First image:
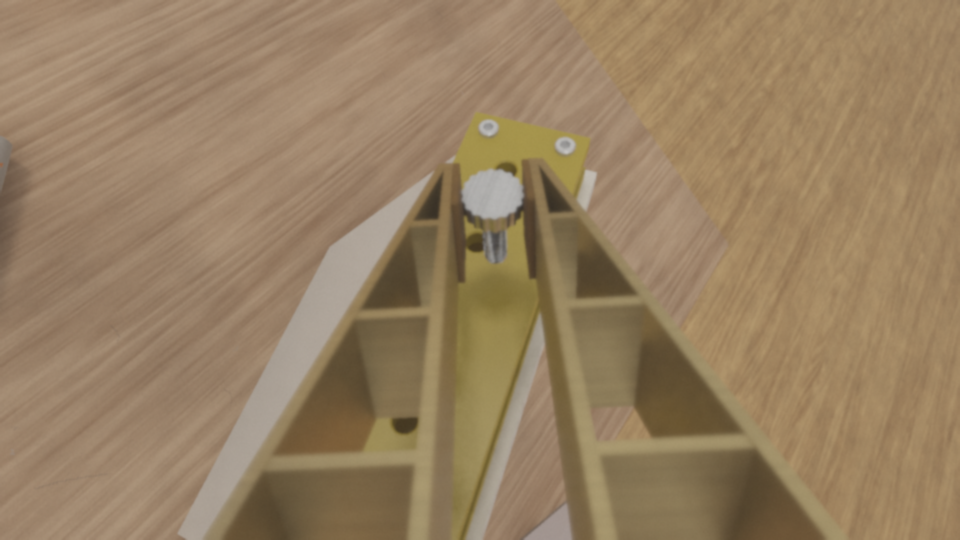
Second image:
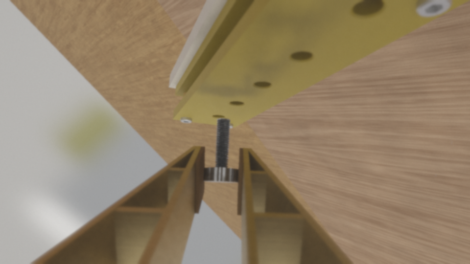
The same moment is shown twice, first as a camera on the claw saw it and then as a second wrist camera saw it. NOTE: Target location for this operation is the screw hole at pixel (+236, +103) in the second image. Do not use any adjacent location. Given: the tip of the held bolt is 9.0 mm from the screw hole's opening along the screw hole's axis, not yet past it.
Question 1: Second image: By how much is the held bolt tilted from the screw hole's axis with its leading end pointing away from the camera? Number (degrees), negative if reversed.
-1
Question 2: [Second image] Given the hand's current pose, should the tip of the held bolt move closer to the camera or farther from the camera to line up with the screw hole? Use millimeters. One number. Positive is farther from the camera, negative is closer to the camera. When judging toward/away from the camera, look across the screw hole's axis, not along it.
+9.2
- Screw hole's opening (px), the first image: (476, 241)
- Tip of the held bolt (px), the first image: (495, 254)
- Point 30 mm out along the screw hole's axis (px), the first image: (470, 161)
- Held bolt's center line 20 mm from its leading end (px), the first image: (492, 199)
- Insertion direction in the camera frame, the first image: [0.04, 0.50, 0.87]
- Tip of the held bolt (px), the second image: (223, 119)
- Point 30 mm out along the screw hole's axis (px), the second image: (232, 181)
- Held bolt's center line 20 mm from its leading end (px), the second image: (221, 176)
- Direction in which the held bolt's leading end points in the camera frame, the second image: [0.04, -0.98, 0.19]
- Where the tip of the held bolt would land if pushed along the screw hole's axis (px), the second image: (225, 95)
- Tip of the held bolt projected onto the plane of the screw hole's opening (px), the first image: (496, 274)
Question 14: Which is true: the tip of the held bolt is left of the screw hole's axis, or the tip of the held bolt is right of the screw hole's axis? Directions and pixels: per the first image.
Right
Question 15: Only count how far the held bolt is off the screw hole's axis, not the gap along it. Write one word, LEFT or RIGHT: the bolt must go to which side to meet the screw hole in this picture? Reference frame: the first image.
LEFT
